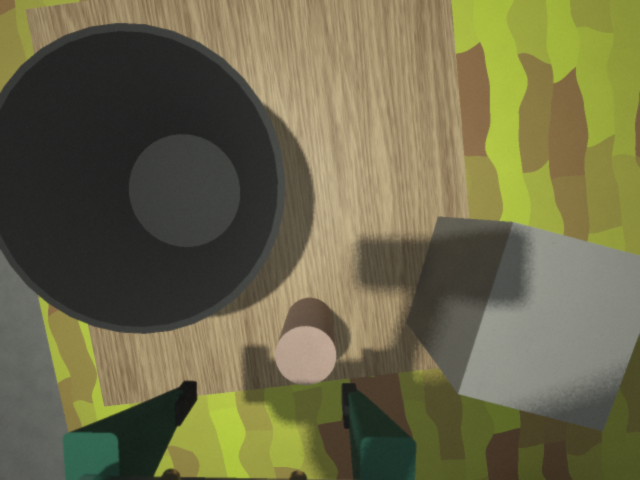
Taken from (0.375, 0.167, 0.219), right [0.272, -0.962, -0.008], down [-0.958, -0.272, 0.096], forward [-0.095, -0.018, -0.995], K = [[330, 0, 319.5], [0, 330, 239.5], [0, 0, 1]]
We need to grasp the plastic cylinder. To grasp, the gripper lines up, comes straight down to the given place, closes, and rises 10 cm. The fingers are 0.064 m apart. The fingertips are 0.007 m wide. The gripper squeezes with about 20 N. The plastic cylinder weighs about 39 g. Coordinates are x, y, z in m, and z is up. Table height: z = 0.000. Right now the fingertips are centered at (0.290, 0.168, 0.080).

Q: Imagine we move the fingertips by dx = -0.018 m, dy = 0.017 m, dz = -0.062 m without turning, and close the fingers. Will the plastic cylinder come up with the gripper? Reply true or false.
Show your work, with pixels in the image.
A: Open fingertips: (202, 356) and (302, 357)
Their height above the table: 0.018 m
Way in: a finger hits the plastic cylinder at (299, 381).
Answer: false

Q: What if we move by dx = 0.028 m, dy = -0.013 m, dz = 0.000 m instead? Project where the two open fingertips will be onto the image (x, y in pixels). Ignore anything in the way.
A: (242, 340) and (388, 342)

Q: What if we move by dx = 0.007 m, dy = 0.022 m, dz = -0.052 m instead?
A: (197, 323) and (304, 324)
